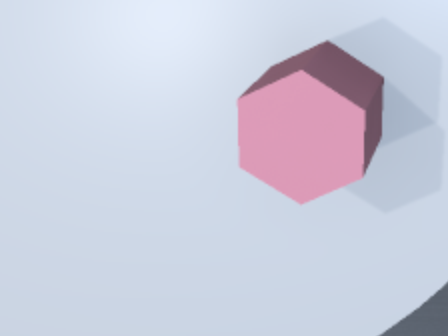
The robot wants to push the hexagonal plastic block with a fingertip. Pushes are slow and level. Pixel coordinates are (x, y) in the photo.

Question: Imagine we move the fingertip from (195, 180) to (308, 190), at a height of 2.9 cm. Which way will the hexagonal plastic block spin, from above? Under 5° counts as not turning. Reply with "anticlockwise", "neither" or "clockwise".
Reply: anticlockwise
